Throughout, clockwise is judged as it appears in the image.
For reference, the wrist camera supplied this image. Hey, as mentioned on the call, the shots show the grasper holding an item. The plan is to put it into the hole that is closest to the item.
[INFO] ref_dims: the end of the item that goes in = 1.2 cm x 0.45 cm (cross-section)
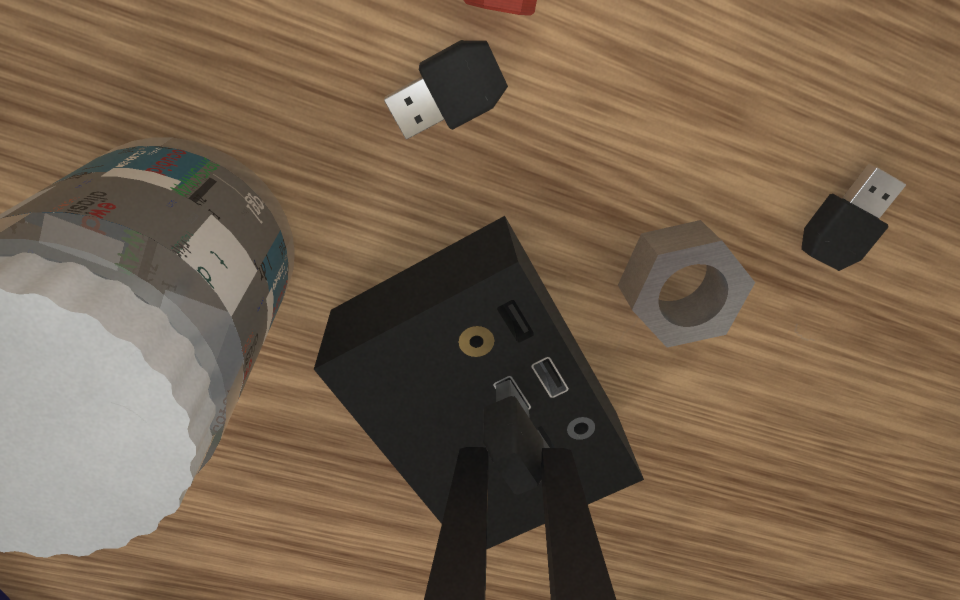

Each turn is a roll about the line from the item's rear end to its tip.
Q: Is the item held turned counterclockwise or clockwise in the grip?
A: Counterclockwise
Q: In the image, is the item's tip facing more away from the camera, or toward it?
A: Away
